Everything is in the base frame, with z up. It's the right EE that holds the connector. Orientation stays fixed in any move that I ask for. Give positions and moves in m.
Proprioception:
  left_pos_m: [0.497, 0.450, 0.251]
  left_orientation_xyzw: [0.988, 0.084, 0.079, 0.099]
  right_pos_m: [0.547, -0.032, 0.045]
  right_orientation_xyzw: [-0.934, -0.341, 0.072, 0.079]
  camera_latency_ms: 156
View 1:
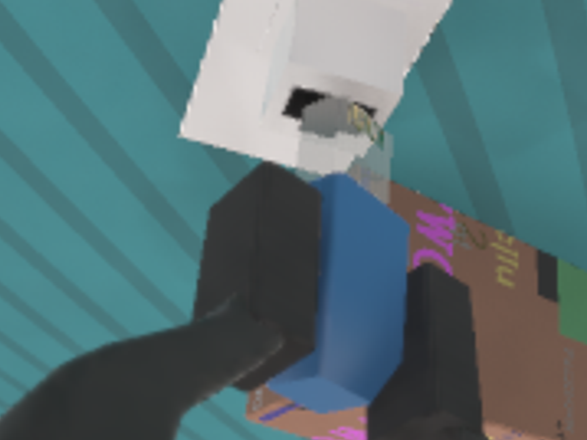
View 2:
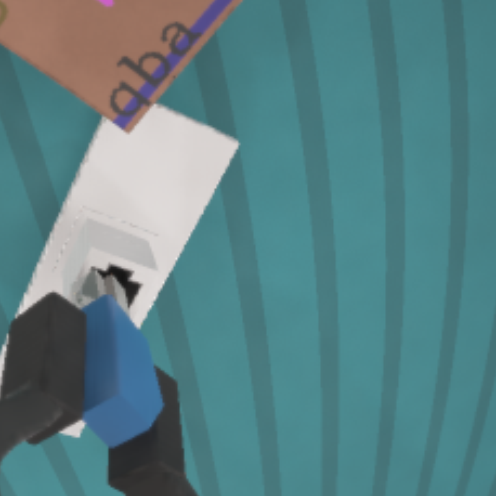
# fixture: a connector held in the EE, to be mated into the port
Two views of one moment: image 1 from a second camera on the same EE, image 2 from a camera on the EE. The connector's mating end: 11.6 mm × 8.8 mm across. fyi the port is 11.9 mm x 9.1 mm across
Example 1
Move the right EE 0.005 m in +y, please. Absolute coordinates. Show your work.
Now at [0.547, -0.032, 0.045]
Move by [0.000, 0.005, 0.000]
x: 0.547 + 0.000 = 0.547
y: -0.032 + 0.005 = -0.027
z: 0.045 + 0.000 = 0.045
Final answer: [0.547, -0.027, 0.045]
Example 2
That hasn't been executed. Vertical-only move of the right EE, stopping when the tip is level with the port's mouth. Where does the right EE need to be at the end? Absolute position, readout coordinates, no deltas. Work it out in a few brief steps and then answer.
Now at [0.547, -0.032, 0.045]
Move by [0.000, 0.000, -0.002]
x: 0.547 + 0.000 = 0.547
y: -0.032 + 0.000 = -0.032
z: 0.045 - 0.002 = 0.043
Final answer: [0.547, -0.032, 0.043]
